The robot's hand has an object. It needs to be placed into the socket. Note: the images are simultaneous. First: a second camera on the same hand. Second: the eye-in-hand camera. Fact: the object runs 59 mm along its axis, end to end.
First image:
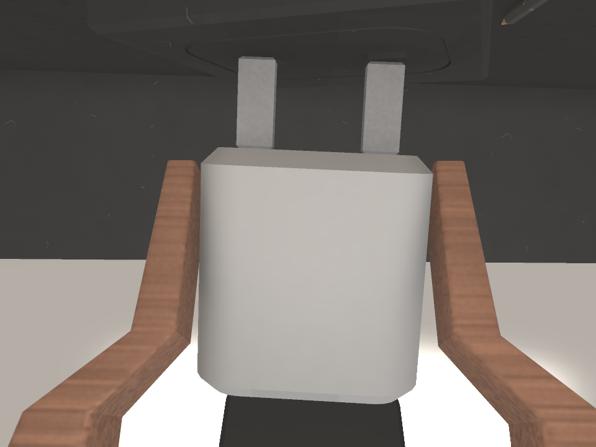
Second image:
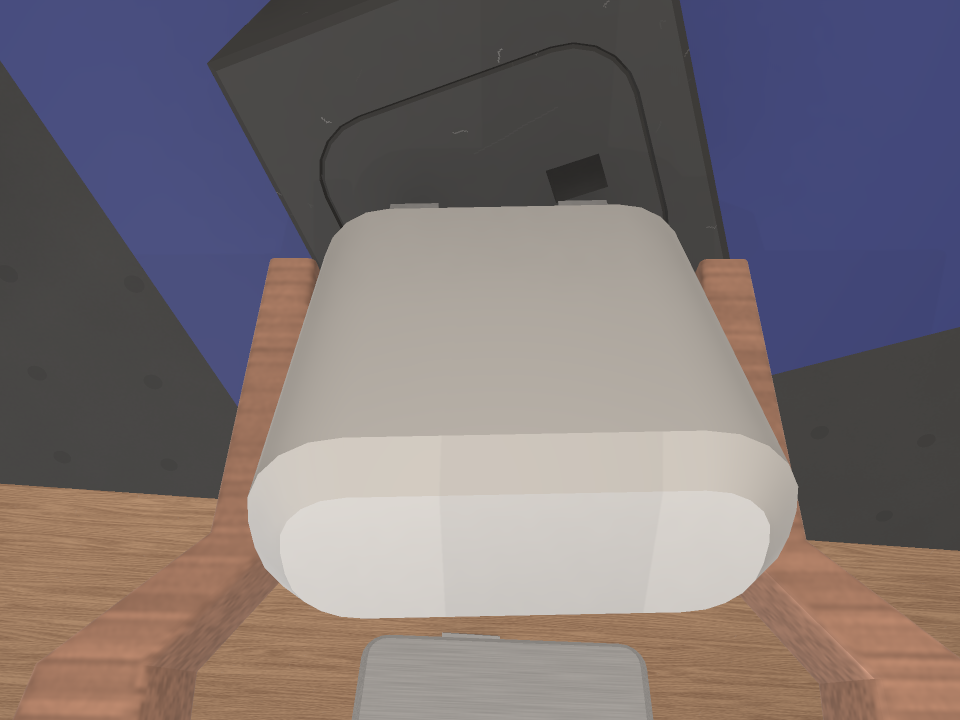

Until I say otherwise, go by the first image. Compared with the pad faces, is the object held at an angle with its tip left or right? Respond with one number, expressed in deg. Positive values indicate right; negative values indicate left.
2
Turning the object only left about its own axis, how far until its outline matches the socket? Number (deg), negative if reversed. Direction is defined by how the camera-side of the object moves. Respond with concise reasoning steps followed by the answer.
Across its tip, its midline runs from (240, 57) to (403, 64)
Matched to the socket, that would run from (248, 62) to (403, 58)
So it's rolled about 19° right
=> 19
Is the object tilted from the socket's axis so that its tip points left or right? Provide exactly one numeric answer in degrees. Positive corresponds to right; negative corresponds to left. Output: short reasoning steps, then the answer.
Tip at (321, 61)
50 mm back along its center line: (307, 337)
If it were straight, that would be at (314, 339)
The difference has a component of 6.7 px left
At about 5.38 px/mm, that's 6.7 / 5.38 = 1.2 mm
Its rear end leans asin(1.2 / 50) = 1° that way, so its tip points right
=> 1
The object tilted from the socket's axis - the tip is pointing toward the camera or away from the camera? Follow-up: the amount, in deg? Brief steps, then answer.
Tip at (321, 61)
50 mm back along its center line: (307, 337)
If it were straight, that would be at (314, 339)
The difference has a component of 2.2 px away from the camera
At about 1.83 px/mm, that's 2.2 / 1.83 = 1.2 mm
Its rear end leans asin(1.2 / 50) = 1° that way, so its tip points toward the camera
=> toward, 1°
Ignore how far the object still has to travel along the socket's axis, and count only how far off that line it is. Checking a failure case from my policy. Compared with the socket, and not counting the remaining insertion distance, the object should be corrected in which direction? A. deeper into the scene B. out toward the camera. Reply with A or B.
A
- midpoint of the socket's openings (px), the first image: (322, 59)
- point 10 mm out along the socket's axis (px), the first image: (321, 117)
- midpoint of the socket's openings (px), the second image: (496, 204)
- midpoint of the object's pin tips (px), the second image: (498, 214)
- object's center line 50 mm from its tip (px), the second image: (517, 470)
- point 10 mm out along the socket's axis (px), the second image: (497, 239)
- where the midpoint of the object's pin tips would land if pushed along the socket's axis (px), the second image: (498, 212)
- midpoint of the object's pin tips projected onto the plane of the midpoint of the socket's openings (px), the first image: (321, 57)
